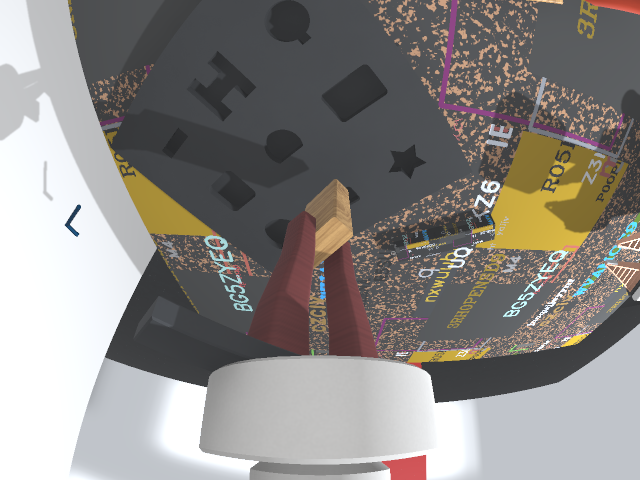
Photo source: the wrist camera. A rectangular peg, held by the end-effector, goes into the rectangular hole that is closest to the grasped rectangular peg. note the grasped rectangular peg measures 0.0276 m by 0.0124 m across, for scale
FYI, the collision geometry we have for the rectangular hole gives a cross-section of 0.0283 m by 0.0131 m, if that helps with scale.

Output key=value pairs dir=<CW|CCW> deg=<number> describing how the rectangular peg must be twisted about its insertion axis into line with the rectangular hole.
dir=CW deg=6

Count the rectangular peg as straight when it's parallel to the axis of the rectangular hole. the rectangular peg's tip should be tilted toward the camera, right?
yes

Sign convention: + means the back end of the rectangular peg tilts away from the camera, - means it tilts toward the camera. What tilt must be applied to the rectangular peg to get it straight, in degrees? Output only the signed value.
+19

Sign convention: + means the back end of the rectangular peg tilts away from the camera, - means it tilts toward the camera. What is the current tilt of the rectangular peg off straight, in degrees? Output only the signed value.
-19

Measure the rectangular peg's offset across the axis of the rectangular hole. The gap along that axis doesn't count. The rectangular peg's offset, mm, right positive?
-8 mm

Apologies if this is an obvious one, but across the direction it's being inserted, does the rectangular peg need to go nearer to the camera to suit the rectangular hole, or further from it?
further

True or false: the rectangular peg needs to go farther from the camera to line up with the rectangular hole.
True
